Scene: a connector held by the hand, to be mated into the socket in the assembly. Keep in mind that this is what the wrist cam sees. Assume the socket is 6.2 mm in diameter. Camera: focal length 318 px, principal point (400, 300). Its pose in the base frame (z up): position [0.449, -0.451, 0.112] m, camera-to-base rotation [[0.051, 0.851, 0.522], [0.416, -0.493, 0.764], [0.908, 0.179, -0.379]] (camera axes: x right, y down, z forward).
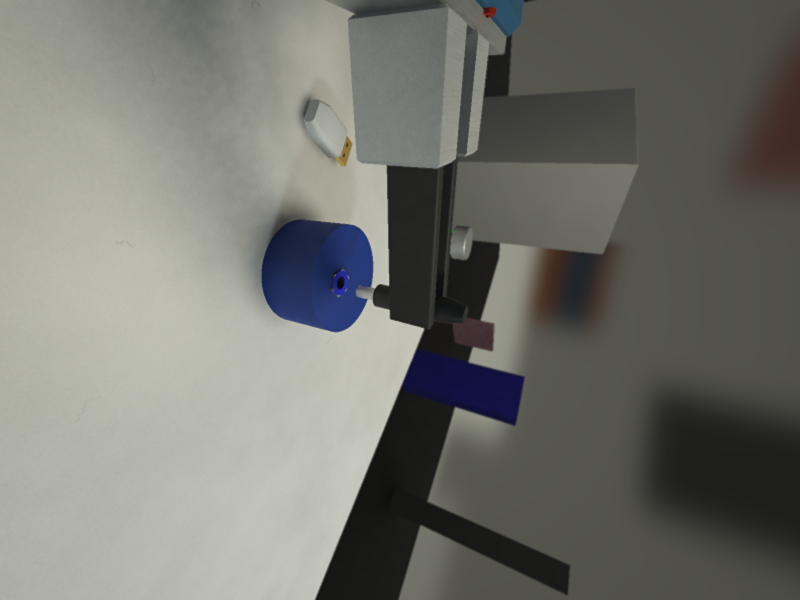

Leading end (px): (357, 290)
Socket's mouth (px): (340, 283)
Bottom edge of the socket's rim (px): (339, 289)
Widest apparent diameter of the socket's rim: 13 px
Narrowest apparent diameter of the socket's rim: 7 px
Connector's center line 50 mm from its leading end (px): (464, 314)
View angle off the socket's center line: 57°
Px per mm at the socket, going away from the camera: 1.2
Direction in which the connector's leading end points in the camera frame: [-0.89, -0.20, 0.41]
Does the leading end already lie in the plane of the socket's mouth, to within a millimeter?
No
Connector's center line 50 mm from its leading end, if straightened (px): (465, 311)
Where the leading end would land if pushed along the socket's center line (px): (341, 287)
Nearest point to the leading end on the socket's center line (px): (357, 286)
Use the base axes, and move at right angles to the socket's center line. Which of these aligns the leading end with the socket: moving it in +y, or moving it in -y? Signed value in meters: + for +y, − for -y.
0.0000
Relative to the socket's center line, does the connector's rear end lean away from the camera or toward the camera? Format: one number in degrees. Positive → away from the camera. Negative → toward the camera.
-2
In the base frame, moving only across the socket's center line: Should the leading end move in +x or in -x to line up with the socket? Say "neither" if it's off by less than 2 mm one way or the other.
-x
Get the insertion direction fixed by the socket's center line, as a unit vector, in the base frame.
[0.00, 0.00, -1.00]
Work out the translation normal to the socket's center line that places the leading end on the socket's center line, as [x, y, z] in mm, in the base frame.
[-2.4, 0.0, 0.0]
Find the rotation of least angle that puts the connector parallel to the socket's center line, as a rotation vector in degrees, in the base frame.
[-2, 0, 0]
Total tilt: 2°
